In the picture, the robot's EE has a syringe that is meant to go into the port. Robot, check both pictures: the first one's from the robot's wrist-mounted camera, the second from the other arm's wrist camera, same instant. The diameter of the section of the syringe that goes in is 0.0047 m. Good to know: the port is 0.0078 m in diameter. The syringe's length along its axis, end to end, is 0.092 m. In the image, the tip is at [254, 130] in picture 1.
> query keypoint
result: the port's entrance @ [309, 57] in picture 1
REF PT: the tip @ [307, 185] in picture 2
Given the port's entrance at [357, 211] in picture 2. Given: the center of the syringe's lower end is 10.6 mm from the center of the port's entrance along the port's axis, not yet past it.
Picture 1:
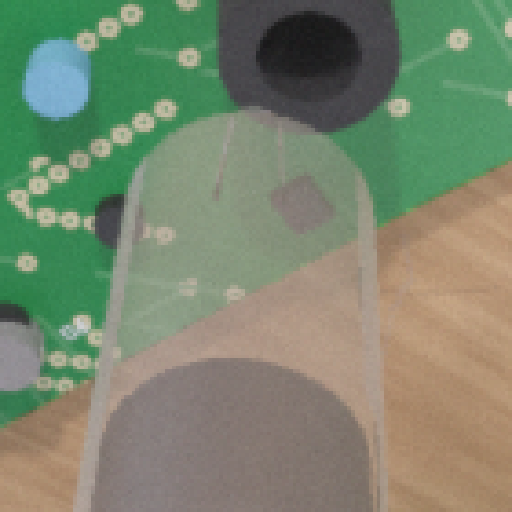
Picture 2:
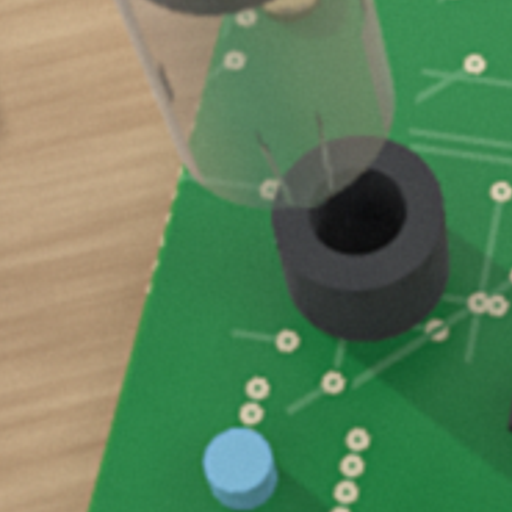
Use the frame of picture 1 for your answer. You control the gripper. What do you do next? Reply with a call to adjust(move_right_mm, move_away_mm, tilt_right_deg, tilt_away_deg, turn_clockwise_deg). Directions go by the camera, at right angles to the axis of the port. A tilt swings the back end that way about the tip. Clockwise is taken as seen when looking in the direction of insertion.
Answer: adjust(4.2, 0.1, 2, 2, 0)
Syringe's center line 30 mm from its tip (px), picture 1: [238, 395]
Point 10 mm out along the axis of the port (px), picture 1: [315, 124]
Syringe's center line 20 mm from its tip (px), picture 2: [263, 49]
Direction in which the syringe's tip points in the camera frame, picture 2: [0.08, 0.48, 0.87]
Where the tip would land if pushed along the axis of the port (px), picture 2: [320, 248]
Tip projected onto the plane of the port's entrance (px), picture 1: [252, 59]
